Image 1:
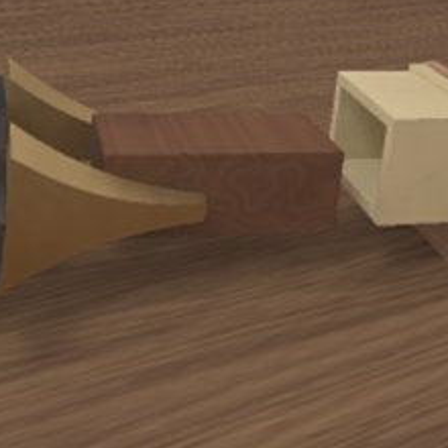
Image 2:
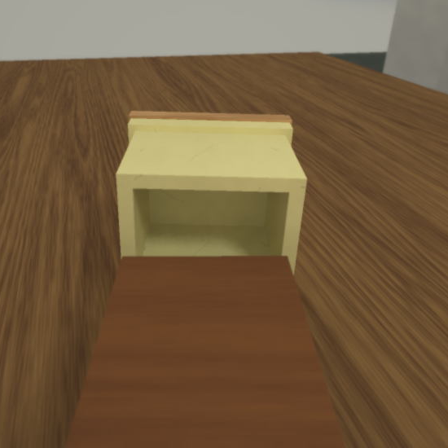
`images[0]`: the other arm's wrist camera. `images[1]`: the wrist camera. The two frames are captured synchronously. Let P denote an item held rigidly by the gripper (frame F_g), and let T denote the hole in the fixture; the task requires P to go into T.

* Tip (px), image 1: (319, 169)
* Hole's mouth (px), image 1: (356, 144)
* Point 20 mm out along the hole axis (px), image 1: (296, 145)
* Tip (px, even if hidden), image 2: (204, 301)
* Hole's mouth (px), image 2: (209, 239)
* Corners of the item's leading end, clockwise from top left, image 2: (126, 256), (283, 256), (276, 342), (133, 342)
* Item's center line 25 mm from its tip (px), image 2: (205, 414)
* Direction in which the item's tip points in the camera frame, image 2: [0.00, -0.36, 0.93]
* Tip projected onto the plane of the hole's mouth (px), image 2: (205, 268)
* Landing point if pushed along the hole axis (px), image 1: (352, 168)

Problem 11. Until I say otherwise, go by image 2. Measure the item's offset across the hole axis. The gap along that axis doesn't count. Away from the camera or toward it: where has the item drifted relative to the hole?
Away from it

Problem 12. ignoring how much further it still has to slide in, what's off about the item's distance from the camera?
it's too far

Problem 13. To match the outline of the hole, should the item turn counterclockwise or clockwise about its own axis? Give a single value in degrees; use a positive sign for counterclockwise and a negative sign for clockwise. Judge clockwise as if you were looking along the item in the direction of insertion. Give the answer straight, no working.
-2

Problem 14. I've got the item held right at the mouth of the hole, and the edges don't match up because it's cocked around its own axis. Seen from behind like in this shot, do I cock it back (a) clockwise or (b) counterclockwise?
a

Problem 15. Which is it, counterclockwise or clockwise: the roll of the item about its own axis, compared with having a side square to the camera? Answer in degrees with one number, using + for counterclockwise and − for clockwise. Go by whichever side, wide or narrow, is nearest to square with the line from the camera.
0

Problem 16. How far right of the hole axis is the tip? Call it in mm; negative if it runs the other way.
-1

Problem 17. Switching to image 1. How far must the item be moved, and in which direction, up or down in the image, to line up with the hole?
8 mm up

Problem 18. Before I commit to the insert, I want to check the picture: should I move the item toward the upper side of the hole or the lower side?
Move it toward the upper side in the picture.
